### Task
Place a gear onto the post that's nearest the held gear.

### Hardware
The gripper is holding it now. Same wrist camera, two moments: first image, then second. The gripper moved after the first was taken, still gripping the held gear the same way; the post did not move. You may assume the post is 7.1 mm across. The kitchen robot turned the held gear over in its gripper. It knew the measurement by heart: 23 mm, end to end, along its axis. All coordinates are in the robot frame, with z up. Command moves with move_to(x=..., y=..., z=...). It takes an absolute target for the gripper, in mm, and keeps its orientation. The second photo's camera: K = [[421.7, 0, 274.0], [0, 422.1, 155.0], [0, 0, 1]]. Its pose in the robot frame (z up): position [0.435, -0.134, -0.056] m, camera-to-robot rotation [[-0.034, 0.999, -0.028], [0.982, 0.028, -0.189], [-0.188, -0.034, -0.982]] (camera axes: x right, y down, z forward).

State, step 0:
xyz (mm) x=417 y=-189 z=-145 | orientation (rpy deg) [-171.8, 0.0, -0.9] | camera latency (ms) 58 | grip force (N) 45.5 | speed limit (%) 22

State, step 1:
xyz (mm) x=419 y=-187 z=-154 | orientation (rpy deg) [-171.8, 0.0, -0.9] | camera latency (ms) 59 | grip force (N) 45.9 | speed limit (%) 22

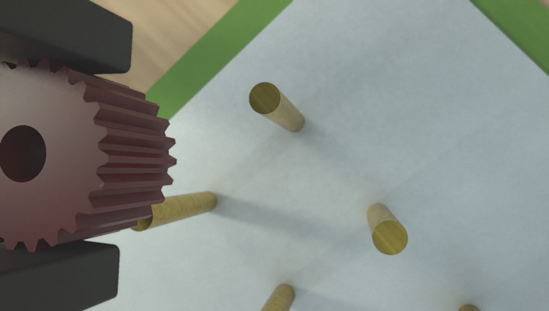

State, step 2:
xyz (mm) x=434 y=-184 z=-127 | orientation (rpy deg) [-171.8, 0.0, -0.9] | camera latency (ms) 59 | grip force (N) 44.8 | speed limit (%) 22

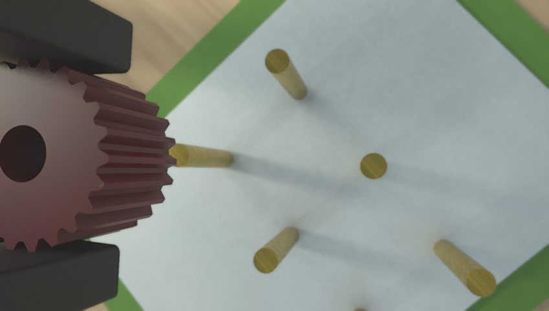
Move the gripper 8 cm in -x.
move_to(x=354, y=-184, z=-127)

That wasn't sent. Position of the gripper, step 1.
x=419 y=-187 z=-154

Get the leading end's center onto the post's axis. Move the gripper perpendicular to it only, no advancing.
move_to(x=432, y=-184, z=-127)
